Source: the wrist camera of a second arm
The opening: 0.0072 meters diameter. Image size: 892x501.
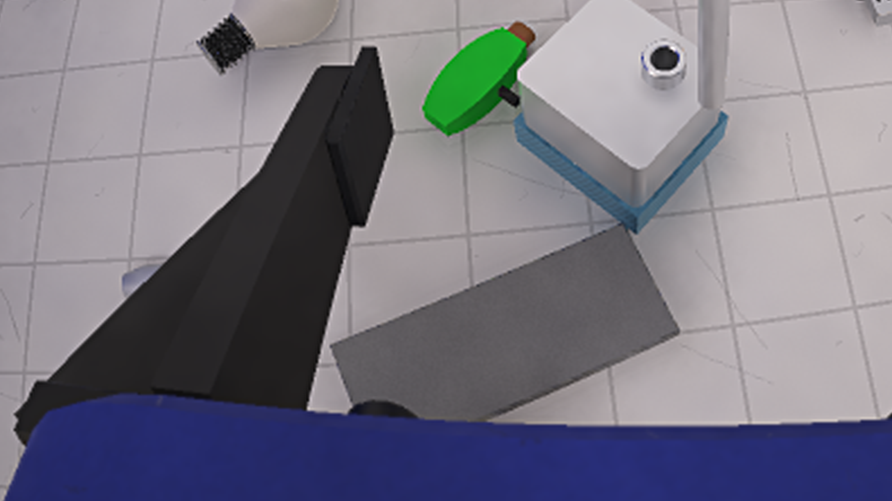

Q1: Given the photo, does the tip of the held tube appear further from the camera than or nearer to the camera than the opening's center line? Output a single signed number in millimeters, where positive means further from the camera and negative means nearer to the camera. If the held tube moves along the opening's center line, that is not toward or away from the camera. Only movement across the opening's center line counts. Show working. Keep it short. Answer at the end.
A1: Tip at x=711, y=97, opening at x=664, y=58
Gap along the axis ≈ 0.4 mm
Pushed straight in, it lands at x=711, y=98
Its miss has a component of 33.1 px nearer to the camera
Scale that way ≈ 3.42 px/mm
Offset = 33.1 / 3.42 = 9.7 mm
Answer: -9.7
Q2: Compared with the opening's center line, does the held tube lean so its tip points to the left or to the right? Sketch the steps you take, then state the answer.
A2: Tip at x=711, y=97
30 mm back along its center line: x=713, y=33
If it were straight, that would be at x=724, y=31
The difference has a component of 10.5 px to the left
At about 4.5 px/mm, that's 10.5 / 4.5 = 2.3 mm
Its back end leans asin(2.3 / 30) = 4° that way, so its tip points to the right
Answer: right
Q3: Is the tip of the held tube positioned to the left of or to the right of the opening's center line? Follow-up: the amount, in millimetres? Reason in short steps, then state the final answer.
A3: Tip at x=711, y=97, opening at x=664, y=58
Gap along the axis ≈ 0.4 mm
Pushed straight in, it lands at x=711, y=98
Its miss has a component of 52.3 px to the right
Scale that way ≈ 3.98 px/mm
Offset = 52.3 / 3.98 = 13.1 mm
Answer: right, 13.1 mm
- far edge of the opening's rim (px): x=666, y=46
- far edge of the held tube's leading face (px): x=713, y=85
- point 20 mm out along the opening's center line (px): x=668, y=14
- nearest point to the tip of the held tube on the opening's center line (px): x=664, y=57
